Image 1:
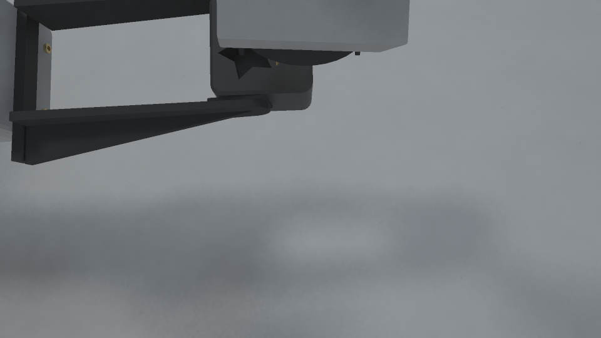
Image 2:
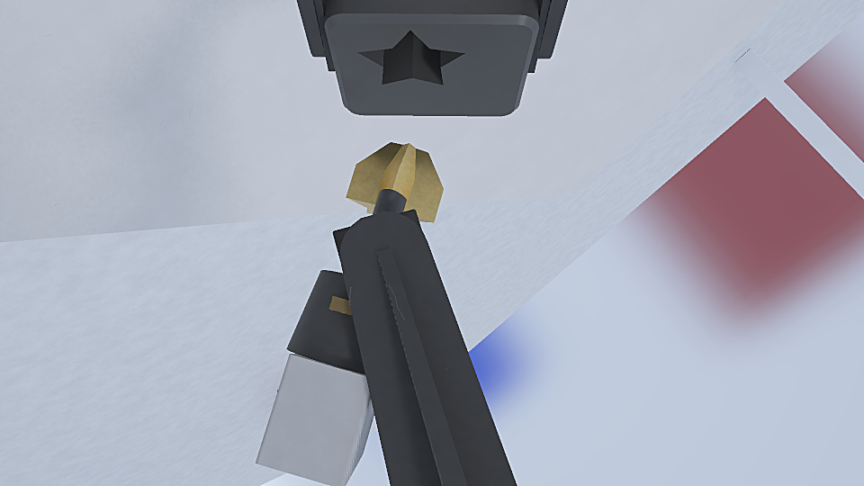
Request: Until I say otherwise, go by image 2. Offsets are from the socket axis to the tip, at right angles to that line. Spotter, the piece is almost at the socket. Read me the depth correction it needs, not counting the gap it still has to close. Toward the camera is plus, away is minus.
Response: +15.8 mm

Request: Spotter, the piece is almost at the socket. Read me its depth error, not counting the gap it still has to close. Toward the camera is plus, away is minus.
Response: -15.8 mm

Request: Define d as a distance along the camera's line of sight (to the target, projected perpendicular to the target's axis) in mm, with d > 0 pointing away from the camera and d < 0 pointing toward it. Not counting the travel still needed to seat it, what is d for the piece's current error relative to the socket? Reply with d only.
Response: 15.8

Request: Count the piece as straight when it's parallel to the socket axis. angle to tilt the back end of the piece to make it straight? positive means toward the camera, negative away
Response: +8°

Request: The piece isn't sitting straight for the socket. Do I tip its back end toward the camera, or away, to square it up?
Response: Toward

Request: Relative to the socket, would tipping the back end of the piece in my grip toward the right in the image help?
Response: Yes

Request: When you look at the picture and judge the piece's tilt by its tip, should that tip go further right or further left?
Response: The tip should go further left.

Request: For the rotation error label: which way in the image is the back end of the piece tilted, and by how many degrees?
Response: Left, 15°
